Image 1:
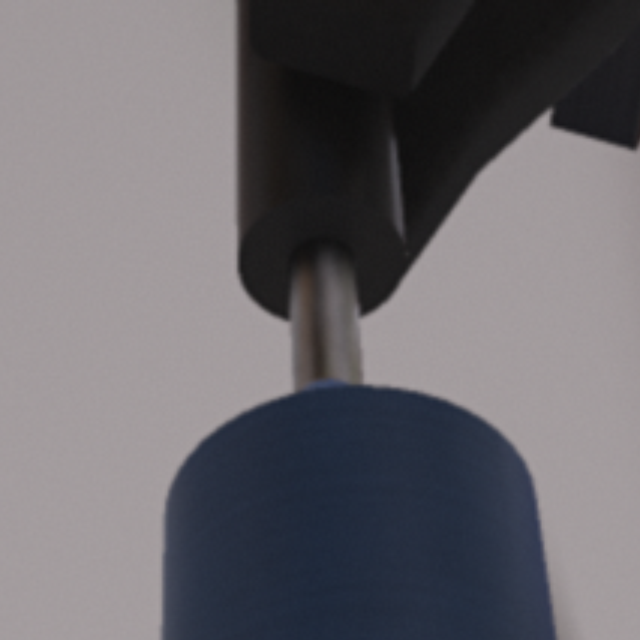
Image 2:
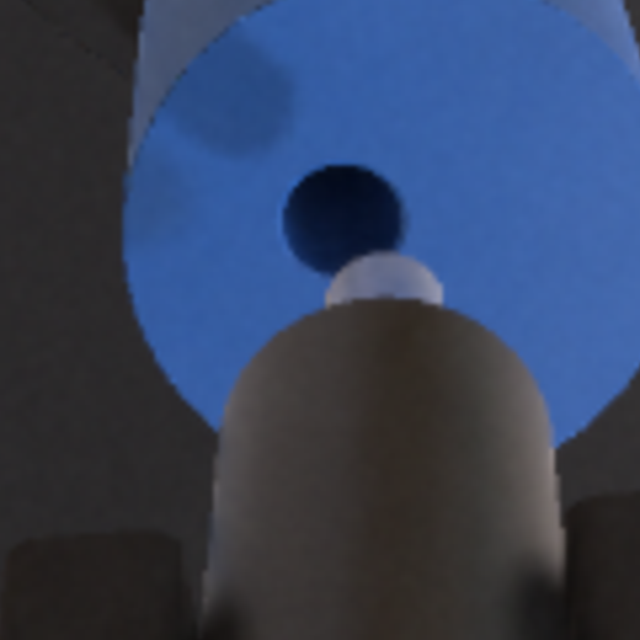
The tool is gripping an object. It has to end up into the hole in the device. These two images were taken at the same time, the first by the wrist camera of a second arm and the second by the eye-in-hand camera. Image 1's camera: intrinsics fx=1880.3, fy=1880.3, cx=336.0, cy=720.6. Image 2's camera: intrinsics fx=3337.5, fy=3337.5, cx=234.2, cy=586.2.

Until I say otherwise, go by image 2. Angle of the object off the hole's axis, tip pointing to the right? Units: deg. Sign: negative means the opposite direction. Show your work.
Tip at [384, 306]
30 mm back along its center line: [385, 635]
If it were straight, that would be at [416, 633]
The difference has a component of 31.0 px to the left
At about 28.84 px/mm, that's 31.0 / 28.84 = 1.1 mm
Its tail end leans asin(1.1 / 30) = 2° that way, so its tip points to the right
Final answer: 2
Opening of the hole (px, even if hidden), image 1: [336, 495]
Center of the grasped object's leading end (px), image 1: [329, 403]
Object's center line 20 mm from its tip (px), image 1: [319, 218]
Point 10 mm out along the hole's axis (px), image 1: [330, 392]
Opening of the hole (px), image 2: [341, 222]
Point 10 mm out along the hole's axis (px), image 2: [347, 305]
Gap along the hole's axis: 10.5 mm
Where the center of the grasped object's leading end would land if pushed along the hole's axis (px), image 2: [376, 219]
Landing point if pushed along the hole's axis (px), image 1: [334, 511]
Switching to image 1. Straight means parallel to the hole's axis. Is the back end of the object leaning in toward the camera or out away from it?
toward
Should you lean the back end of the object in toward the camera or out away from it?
away
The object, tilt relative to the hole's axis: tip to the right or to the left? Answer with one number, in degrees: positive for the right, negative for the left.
0
